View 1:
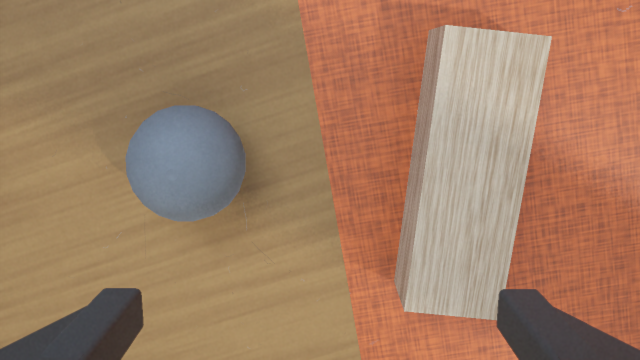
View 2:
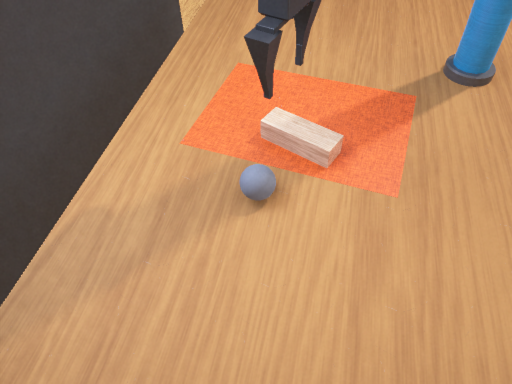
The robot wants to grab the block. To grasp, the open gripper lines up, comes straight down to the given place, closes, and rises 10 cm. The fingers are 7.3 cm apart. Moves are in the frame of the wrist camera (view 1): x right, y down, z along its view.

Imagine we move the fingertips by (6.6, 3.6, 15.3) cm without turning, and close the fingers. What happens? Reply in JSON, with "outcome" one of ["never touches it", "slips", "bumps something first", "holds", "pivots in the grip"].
{"outcome": "slips"}

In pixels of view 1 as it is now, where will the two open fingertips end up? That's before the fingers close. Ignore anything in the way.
(381, 308) and (531, 309)

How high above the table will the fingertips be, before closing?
1.9 cm

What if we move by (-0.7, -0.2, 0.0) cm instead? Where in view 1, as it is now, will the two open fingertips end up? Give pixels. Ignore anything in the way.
(110, 299) and (464, 300)

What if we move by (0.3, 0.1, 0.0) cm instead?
(159, 311) and (513, 312)

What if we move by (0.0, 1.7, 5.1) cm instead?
(198, 323) and (441, 324)

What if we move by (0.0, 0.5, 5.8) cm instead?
(202, 280) and (437, 281)
